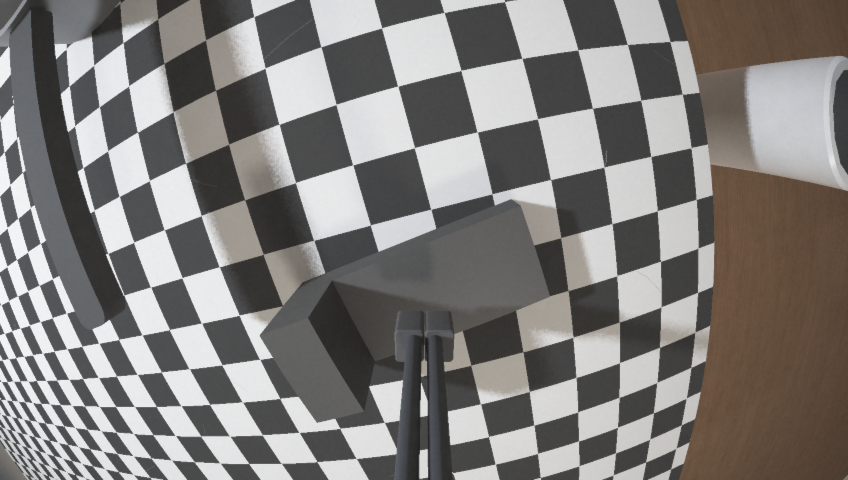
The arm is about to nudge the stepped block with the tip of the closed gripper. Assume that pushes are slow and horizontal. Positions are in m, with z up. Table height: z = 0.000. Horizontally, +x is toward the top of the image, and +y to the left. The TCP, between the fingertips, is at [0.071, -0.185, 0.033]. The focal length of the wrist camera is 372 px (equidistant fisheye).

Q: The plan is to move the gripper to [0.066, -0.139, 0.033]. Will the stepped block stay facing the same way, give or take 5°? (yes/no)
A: yes
